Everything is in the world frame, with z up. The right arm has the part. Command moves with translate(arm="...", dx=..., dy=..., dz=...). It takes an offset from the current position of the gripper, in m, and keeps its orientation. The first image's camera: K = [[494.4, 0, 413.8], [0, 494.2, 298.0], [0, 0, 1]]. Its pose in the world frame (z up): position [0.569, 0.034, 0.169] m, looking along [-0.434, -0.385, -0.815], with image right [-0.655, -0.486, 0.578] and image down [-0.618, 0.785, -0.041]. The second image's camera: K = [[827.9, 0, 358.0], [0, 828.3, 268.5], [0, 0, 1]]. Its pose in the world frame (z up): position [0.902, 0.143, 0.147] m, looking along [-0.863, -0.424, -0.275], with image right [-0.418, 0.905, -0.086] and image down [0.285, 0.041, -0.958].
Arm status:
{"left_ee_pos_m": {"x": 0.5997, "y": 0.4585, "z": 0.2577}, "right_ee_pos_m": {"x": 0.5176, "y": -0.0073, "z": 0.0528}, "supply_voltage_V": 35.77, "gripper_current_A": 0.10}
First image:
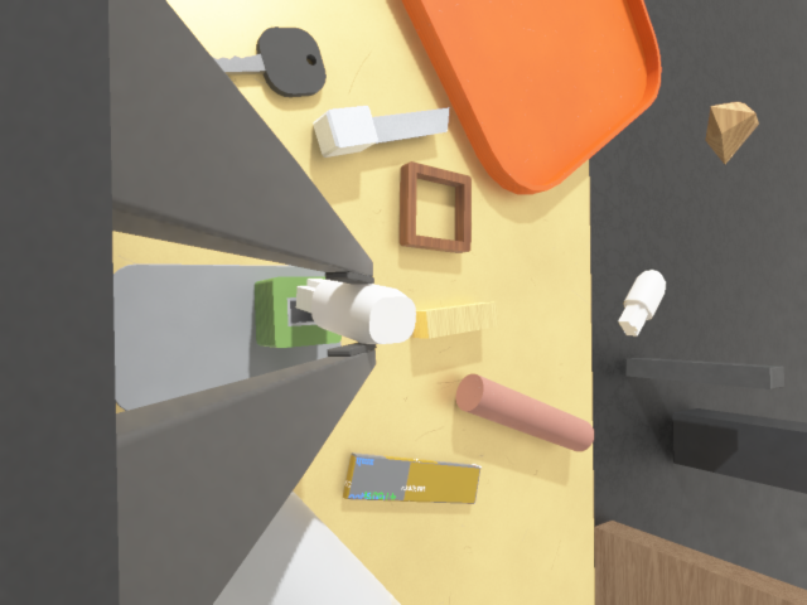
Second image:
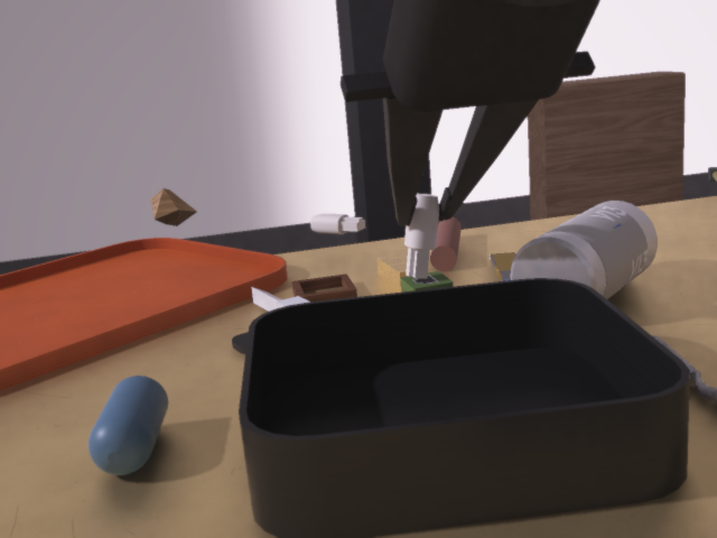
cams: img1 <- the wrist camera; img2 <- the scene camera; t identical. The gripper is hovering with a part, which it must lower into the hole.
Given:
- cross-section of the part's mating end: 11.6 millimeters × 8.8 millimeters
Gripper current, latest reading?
0.10 A
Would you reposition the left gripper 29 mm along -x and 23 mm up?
translate(arm="left", dx=-0.0290, dy=0.0000, dz=0.0230)
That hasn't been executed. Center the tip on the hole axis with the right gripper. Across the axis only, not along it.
translate(arm="right", dx=-0.0023, dy=0.0039, dz=0.0000)
